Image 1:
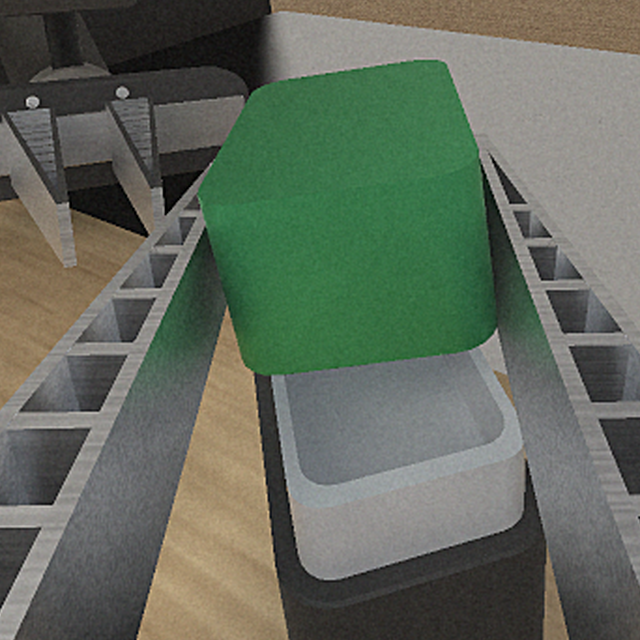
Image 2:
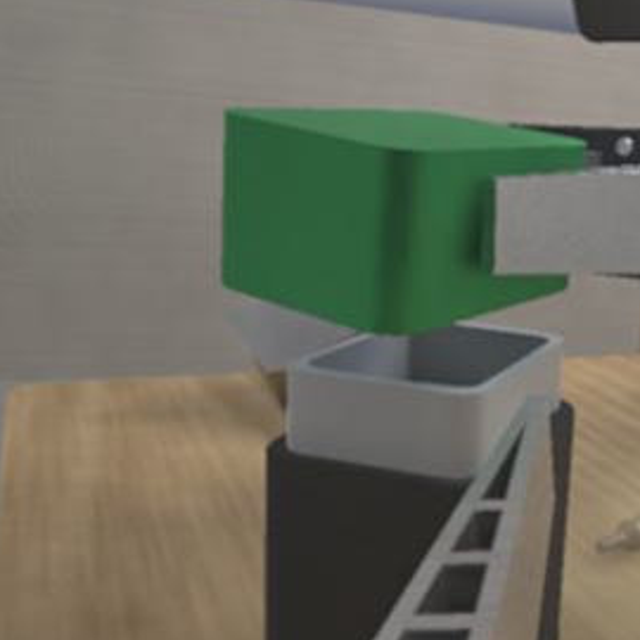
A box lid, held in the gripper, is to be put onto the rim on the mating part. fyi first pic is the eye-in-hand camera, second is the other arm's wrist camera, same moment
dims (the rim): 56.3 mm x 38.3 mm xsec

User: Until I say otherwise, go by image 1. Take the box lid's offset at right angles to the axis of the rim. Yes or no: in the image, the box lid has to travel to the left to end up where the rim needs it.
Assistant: Yes
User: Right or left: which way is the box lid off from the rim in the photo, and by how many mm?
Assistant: Right, 1 mm
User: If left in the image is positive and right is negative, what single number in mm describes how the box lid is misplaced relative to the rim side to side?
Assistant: -1 mm
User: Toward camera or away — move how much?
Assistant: 10 mm toward the camera.
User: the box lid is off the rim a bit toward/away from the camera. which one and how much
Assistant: away, 10 mm
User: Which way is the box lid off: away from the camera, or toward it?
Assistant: away
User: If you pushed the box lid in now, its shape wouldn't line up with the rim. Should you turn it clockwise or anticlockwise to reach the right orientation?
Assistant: Turn it anticlockwise.
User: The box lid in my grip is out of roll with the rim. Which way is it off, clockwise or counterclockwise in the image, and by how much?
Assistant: Clockwise, by 14°.
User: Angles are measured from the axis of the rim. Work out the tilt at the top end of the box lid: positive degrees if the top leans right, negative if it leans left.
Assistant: -5°
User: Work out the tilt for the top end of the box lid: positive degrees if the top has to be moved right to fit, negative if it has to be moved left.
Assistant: +5°
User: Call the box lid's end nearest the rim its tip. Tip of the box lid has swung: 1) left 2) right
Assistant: 2
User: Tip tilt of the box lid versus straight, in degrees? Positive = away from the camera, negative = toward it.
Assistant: -3°
